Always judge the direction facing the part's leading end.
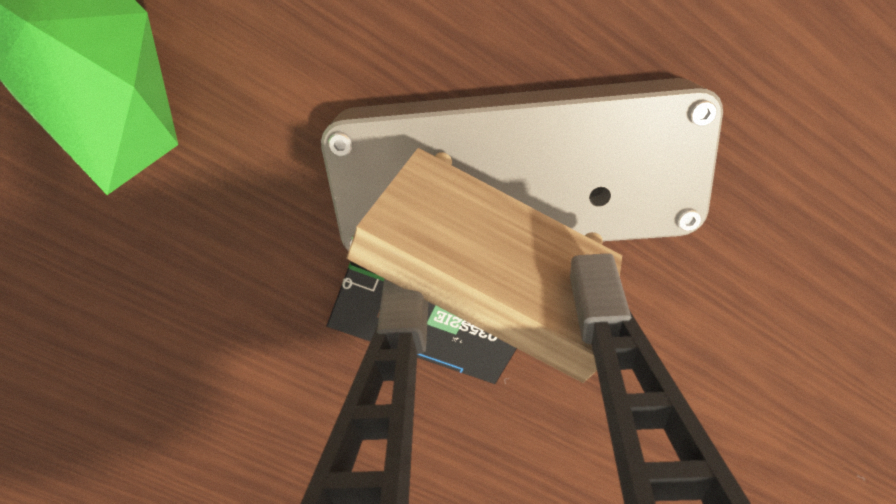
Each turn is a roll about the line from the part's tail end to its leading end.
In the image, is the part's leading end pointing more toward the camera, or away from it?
away
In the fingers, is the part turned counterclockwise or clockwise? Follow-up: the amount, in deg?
27.7 degrees counterclockwise
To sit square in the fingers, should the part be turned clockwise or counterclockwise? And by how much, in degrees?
27.7 degrees clockwise
